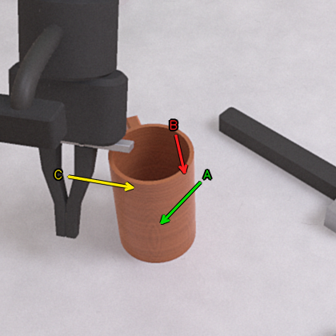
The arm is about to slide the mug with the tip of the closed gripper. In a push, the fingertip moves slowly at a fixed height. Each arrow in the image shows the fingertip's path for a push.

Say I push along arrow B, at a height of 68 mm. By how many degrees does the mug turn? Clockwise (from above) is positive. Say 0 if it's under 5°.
27
